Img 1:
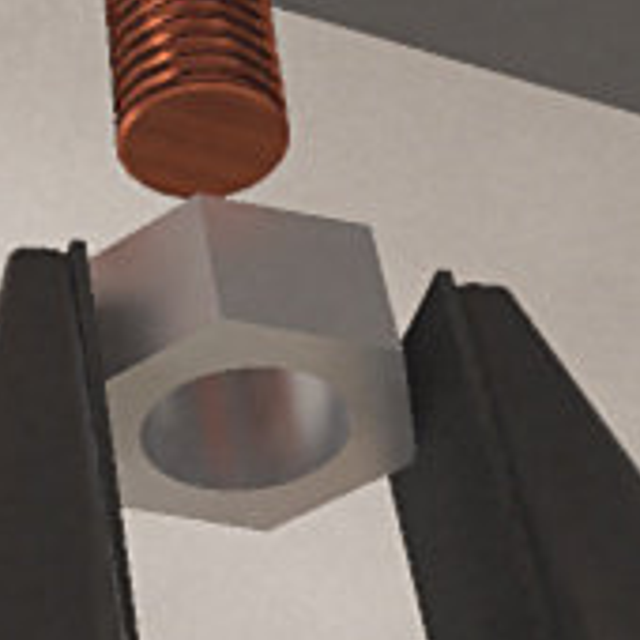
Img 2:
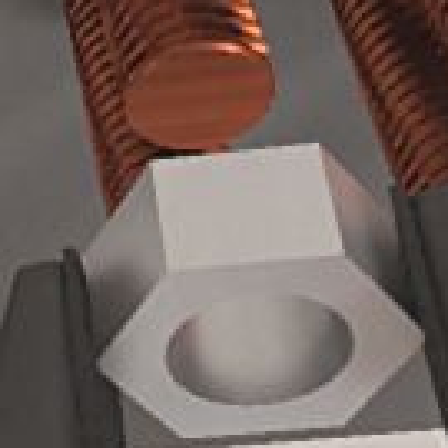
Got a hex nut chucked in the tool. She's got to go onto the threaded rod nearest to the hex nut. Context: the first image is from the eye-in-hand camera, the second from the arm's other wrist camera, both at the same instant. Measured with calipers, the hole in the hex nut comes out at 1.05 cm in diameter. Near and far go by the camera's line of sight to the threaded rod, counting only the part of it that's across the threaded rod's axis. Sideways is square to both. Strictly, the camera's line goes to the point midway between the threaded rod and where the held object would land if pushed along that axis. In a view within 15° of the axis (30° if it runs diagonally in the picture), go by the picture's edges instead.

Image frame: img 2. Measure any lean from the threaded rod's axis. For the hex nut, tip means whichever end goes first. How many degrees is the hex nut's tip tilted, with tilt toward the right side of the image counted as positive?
3°
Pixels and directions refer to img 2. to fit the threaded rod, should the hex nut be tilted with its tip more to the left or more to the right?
left
